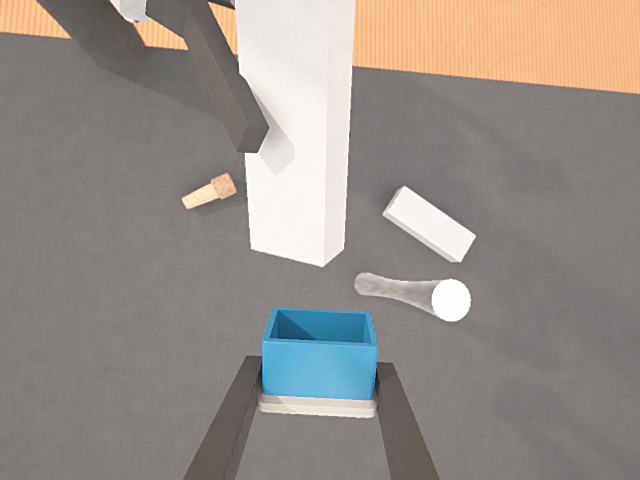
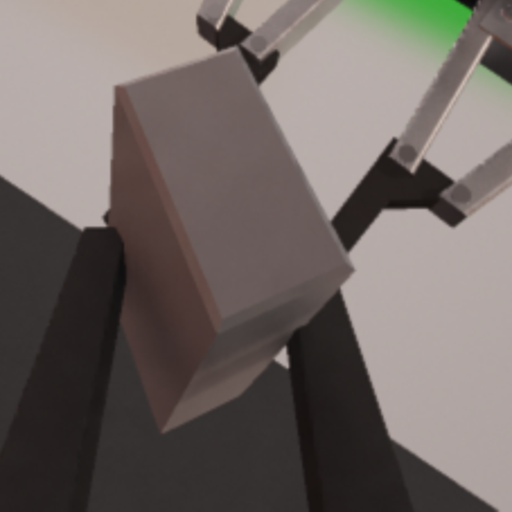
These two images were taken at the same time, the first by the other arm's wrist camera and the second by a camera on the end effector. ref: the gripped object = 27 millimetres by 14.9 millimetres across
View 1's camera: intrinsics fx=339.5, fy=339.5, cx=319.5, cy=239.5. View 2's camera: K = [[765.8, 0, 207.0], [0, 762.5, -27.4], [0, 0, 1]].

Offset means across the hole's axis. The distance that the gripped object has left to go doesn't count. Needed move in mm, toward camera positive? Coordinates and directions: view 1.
15.6 mm

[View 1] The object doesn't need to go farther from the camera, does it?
No, it doesn't.

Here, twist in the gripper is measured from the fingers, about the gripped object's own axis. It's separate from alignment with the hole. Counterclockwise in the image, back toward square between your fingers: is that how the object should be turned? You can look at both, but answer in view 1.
No

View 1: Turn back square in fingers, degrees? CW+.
+25°

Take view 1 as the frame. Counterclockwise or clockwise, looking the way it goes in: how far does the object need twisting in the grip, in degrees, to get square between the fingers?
clockwise, 25 degrees

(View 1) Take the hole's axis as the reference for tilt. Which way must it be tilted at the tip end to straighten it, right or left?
left

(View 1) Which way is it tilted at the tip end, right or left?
right

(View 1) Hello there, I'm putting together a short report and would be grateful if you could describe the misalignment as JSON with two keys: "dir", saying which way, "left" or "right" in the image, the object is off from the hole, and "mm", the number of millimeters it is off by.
{"dir": "left", "mm": 8.2}

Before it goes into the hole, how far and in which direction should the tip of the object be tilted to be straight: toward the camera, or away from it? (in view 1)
5° toward the camera

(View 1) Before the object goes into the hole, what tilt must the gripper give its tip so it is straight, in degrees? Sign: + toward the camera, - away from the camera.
+5°

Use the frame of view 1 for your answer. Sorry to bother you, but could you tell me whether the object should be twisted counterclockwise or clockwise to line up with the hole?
Counterclockwise

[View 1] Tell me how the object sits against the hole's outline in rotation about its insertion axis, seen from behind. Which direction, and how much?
Clockwise, 26 degrees

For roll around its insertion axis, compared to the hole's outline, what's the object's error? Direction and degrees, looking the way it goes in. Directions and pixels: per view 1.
Clockwise 26°
